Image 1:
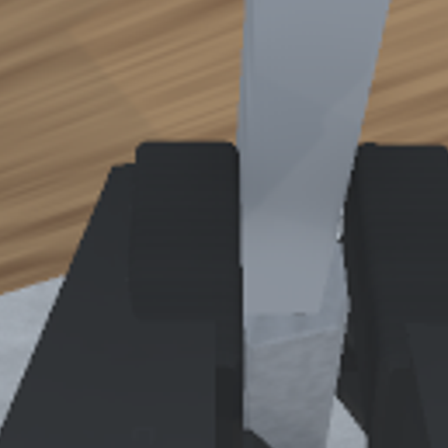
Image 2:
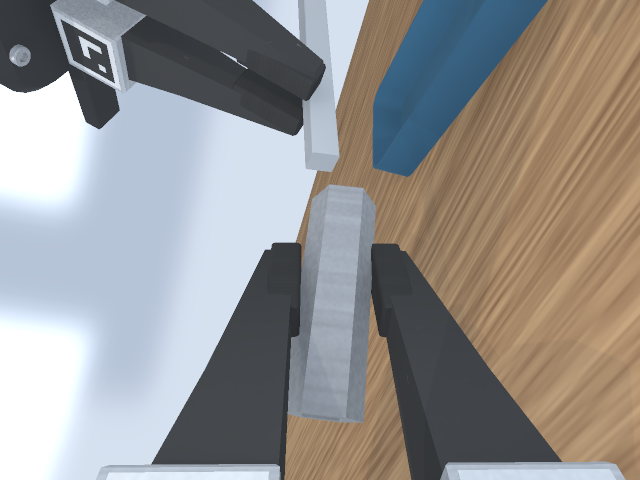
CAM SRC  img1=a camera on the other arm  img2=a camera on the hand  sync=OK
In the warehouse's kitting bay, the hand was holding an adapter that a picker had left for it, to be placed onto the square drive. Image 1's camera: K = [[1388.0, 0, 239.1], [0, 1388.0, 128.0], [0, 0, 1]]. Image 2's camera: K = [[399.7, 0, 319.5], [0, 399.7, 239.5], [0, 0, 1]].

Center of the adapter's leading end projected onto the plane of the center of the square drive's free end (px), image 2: (340, 163)
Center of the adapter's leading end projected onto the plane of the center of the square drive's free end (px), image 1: (282, 218)
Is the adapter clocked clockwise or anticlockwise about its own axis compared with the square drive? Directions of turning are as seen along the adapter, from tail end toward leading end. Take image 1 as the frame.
Anticlockwise
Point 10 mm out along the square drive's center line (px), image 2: (324, 201)
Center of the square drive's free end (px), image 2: (322, 162)
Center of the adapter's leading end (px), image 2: (344, 201)
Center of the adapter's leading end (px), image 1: (274, 272)
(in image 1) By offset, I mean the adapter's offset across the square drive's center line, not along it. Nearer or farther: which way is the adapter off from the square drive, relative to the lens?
Farther
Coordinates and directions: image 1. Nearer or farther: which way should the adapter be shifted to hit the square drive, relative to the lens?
Nearer
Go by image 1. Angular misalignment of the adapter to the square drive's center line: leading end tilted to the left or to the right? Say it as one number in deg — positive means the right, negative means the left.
-2
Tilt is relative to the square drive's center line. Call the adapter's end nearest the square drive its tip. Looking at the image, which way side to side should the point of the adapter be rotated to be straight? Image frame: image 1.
Right
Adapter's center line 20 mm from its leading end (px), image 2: (335, 288)
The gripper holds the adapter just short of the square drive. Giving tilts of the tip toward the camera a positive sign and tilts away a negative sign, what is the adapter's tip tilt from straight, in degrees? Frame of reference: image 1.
-10°
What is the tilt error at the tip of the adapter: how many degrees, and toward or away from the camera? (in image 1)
10° away from the camera
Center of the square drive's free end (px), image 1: (274, 271)
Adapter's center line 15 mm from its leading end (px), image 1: (267, 366)
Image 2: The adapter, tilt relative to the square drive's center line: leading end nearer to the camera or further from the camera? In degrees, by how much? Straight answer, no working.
4° further
